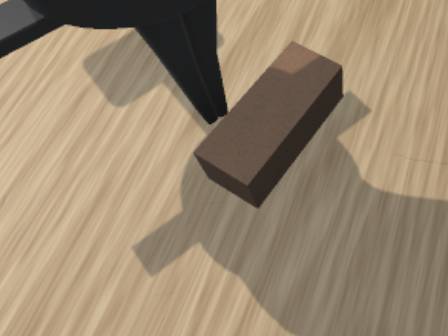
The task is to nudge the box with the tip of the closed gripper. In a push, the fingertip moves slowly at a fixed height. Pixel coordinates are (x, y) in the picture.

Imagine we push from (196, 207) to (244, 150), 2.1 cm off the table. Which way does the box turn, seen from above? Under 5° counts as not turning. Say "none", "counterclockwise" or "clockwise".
none
